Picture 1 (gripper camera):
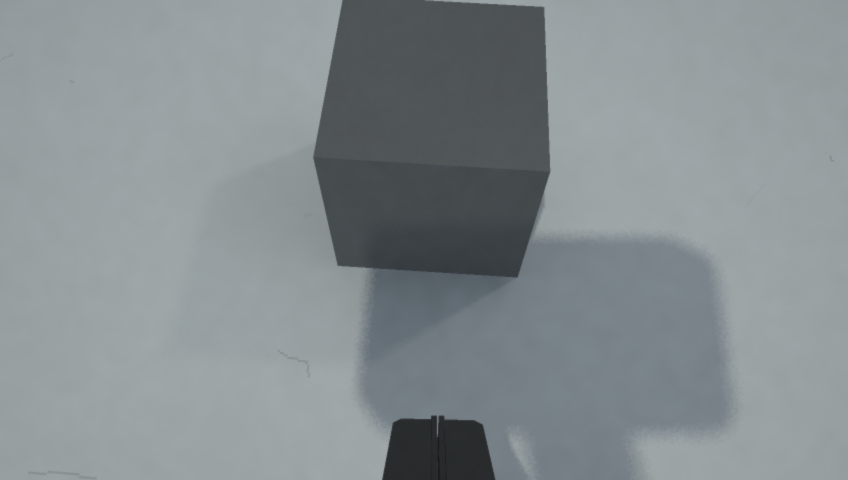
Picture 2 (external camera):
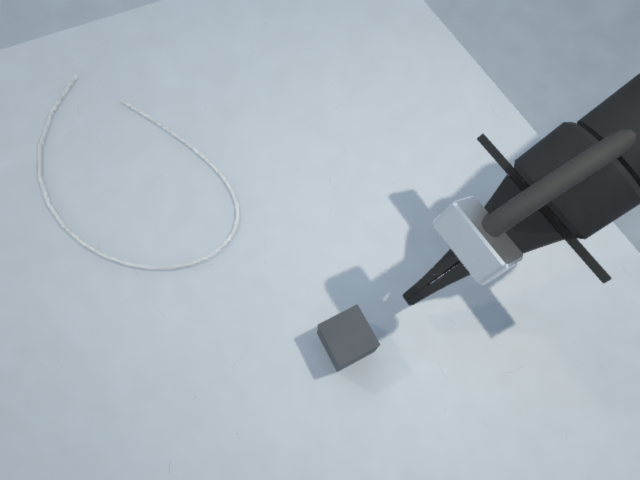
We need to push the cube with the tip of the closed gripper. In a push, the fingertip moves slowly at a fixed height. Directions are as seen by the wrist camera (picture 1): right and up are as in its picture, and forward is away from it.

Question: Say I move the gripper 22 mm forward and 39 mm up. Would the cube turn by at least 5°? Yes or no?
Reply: No

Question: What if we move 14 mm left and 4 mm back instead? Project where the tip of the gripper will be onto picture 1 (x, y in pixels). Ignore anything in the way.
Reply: (327, 445)

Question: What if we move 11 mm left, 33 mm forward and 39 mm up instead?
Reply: (372, 169)
